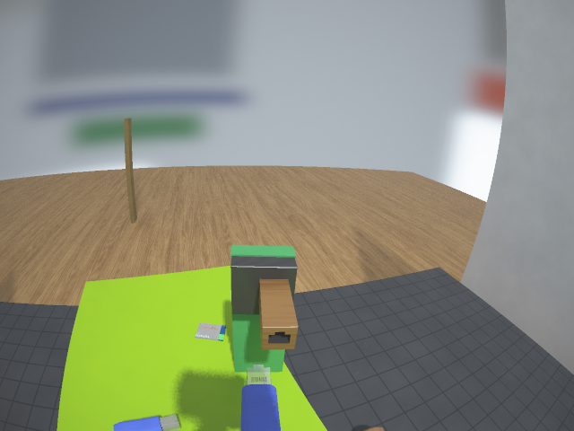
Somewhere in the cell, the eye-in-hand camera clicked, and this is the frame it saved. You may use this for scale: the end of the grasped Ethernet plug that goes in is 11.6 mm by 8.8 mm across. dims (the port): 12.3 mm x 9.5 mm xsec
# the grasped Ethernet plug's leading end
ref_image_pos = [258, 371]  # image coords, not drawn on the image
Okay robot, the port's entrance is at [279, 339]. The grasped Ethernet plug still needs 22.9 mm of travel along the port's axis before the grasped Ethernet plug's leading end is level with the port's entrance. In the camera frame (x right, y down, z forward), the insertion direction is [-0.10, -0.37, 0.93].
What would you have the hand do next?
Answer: Swing the grasped Ethernet plug's tail end 10 degrees further from the camera, pivoting on its leading end. Turn it 2 degrees clockwise, as seen from its tail end. Move the grasped Ethernet plug 12.5 mm to the right. Then slide it straight in.

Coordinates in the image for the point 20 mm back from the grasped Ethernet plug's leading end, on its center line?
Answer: [259, 400]

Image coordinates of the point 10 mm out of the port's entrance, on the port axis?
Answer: [281, 352]

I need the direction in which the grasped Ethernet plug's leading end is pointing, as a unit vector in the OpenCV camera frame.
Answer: [-0.09, -0.20, 0.98]

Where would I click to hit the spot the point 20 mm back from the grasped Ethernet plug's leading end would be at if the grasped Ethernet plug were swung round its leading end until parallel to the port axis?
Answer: [260, 404]

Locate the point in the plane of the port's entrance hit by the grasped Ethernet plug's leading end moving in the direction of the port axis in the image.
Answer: [257, 340]

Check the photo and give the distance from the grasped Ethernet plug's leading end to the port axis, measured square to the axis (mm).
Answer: 12.5
